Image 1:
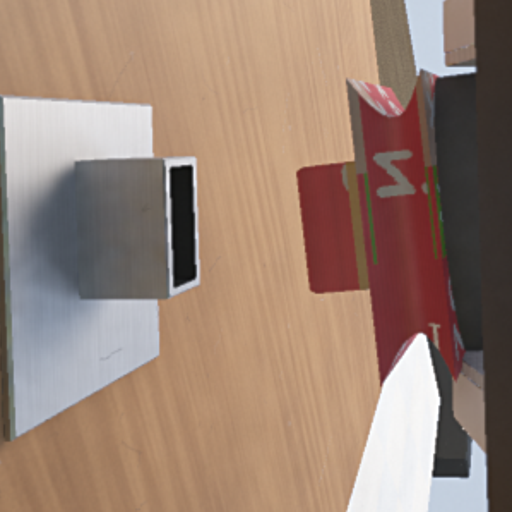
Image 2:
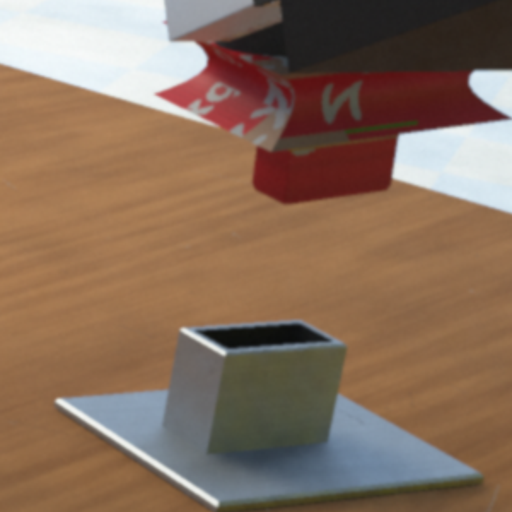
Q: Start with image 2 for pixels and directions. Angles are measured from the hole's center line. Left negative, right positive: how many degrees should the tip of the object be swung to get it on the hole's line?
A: -3°
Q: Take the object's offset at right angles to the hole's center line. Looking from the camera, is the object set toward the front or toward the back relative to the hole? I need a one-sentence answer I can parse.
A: It is set toward the front.
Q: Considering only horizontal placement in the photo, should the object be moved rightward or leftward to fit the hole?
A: It should be moved leftward.
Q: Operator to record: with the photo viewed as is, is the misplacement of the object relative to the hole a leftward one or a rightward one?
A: Rightward
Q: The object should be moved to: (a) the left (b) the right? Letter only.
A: a
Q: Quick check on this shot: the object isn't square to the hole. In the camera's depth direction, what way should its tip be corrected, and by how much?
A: Toward the camera, 4°
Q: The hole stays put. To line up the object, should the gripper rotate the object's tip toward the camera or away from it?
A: Rotate the tip 4° toward the camera.
